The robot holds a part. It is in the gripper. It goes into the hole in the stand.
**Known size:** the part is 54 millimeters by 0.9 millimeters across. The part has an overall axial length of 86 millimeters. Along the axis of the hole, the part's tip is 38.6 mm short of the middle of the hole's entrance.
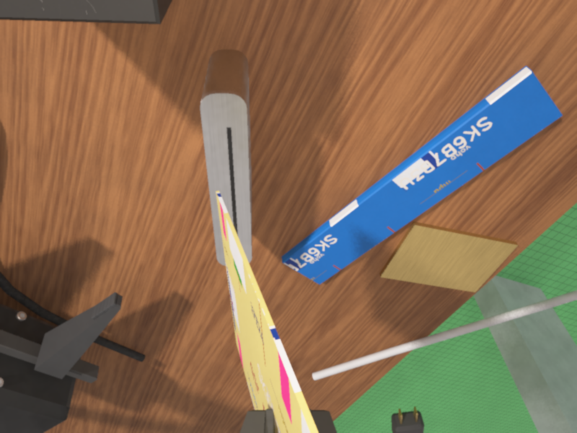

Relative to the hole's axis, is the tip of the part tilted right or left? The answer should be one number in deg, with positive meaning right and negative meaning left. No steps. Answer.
-11
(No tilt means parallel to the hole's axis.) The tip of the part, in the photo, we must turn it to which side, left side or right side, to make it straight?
right
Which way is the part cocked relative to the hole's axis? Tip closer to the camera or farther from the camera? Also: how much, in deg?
farther, 17°
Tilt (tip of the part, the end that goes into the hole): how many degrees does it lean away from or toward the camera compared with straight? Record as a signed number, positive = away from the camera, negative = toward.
17°
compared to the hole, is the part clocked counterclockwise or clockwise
counterclockwise
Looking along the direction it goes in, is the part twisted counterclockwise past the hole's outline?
Yes.
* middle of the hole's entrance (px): (233, 193)
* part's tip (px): (228, 273)
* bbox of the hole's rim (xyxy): [226, 129, 238, 244]
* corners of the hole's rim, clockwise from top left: (226, 129), (231, 129), (238, 244), (234, 244)
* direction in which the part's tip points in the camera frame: [-0.29, -0.42, 0.86]
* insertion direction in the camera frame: [-0.06, -0.66, 0.75]
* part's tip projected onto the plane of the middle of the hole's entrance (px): (233, 193)
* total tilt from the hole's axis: 21°
